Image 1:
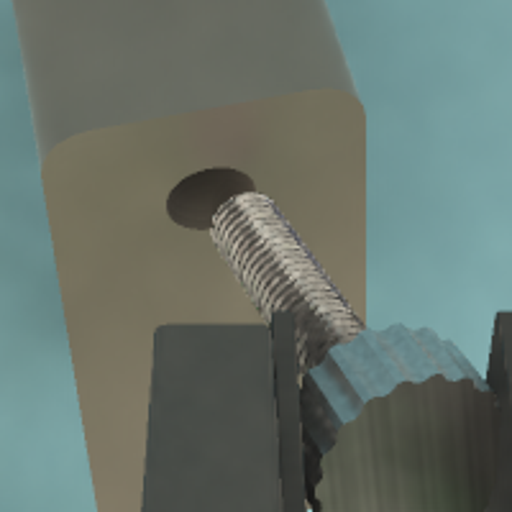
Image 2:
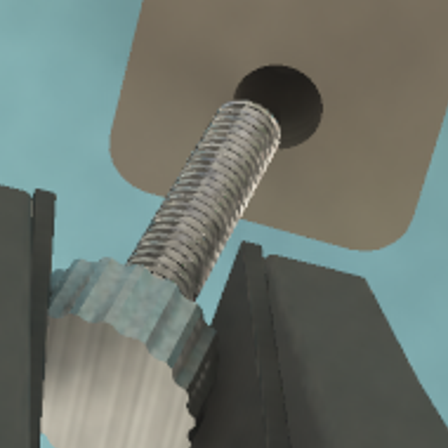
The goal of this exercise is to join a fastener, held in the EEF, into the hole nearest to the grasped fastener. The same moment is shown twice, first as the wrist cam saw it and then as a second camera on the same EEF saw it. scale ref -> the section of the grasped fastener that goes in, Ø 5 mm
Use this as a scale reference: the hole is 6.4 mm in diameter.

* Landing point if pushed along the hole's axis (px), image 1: (233, 187)
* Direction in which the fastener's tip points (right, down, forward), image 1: [-0.32, -0.31, 0.89]

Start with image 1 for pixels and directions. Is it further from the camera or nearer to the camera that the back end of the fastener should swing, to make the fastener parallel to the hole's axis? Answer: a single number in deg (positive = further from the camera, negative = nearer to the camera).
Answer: 16
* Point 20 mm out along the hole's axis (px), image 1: (275, 449)
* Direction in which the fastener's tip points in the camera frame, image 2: [0.38, -0.49, 0.78]
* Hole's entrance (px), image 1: (211, 199)
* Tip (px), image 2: (248, 127)
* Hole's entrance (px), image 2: (277, 107)
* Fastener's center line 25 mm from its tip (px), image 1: (401, 449)
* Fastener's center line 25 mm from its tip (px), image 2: (107, 375)
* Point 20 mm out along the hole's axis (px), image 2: (252, 230)
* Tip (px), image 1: (243, 222)
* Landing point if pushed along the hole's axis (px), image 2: (252, 110)

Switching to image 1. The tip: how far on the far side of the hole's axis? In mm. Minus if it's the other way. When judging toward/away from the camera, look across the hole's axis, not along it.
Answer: -0.6

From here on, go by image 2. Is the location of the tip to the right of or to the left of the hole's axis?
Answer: Left

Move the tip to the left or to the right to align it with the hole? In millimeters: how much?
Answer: Right, 1.7 mm
